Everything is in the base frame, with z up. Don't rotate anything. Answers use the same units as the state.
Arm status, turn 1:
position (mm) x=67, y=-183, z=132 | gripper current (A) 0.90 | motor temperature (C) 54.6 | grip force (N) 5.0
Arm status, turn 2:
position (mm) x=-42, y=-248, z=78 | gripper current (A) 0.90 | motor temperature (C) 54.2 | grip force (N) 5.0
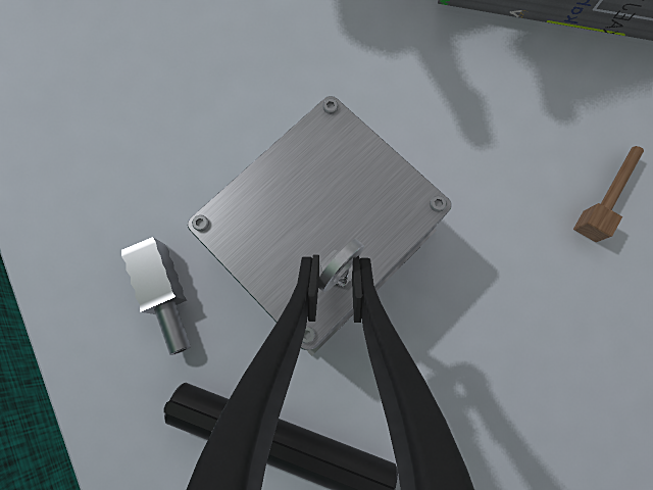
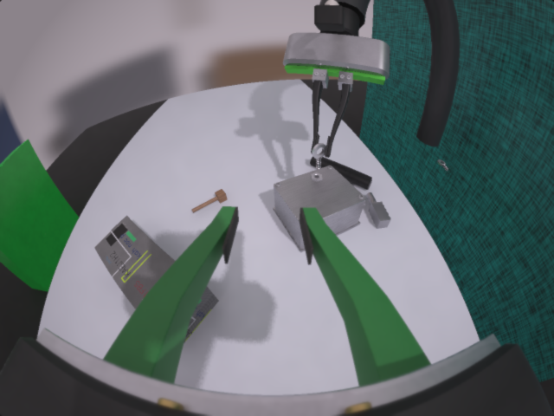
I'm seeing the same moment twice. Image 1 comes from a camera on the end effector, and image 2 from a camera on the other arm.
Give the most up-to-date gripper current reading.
0.90 A

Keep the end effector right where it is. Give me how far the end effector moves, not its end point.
x=0, y=0, z=0
